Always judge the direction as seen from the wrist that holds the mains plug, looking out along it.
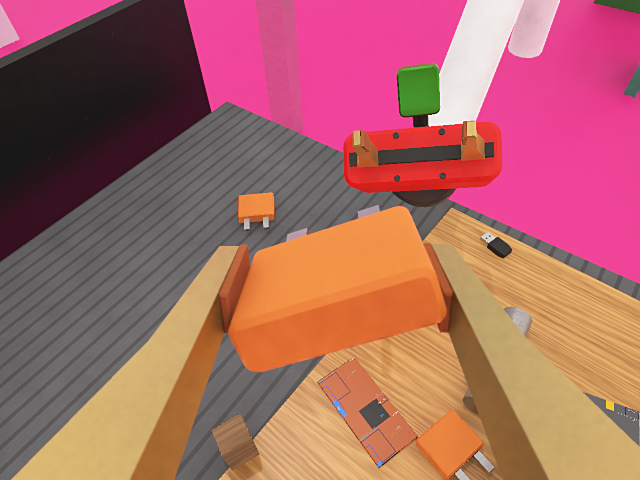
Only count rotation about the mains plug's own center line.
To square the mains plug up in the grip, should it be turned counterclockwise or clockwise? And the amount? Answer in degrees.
Clockwise, 19 deg

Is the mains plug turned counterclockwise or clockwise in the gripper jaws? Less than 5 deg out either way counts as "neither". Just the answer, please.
Counterclockwise
